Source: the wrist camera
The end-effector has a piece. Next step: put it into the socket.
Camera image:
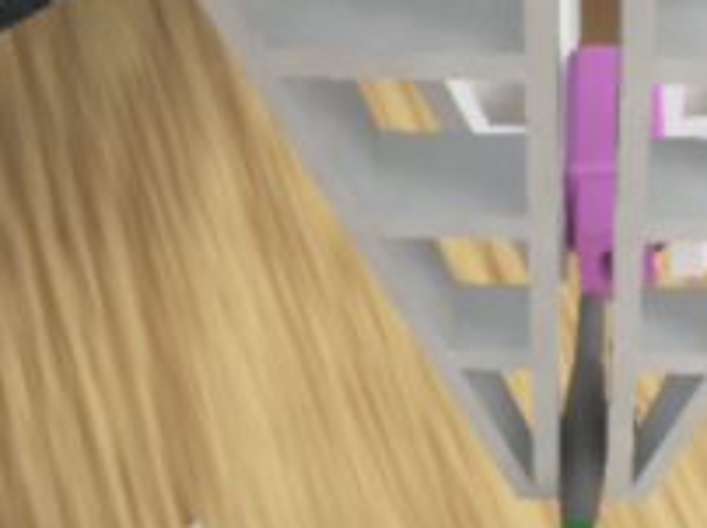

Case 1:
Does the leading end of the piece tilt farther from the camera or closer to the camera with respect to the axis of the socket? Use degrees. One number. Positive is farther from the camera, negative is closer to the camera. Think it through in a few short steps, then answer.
If it were straight, the piece would be seen about 40° from end-on
It's seen about 40° from end-on
Its rear end leans 40 - 40 = 0°
Answer: 0

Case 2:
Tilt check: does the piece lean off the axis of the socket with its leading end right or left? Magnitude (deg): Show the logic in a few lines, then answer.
Leading end at (592, 305)
20 mm back along its center line: (583, 451)
If it were straight, that would be at (591, 451)
The difference has a component of 8.0 px left
At about 11.29 px/mm, that's 8.0 / 11.29 = 0.7 mm
Its rear end leans asin(0.7 / 20) = 2° that way, so its leading end points right
Answer: Right, 2°

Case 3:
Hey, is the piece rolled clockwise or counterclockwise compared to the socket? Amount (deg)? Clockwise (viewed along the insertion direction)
Clockwise, 5°

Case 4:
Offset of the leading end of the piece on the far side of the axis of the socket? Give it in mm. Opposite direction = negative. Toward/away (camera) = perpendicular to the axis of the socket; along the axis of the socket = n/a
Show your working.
Leading end at (592, 305), socket at (616, 267)
Gap along the axis ≈ 5.7 mm
Pushed straight in, it lands at (593, 268)
Its miss has a component of 1.4 px farther from the camera
Scale that way ≈ 7.91 px/mm
Offset = 1.4 / 7.91 = 0.2 mm
Answer: 0.2
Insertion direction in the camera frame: [-0.01, -0.73, 0.69]
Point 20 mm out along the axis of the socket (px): (617, 405)
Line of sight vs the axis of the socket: 39°
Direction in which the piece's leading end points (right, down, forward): [0.02, -0.73, 0.69]
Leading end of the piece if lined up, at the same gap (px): (616, 304)
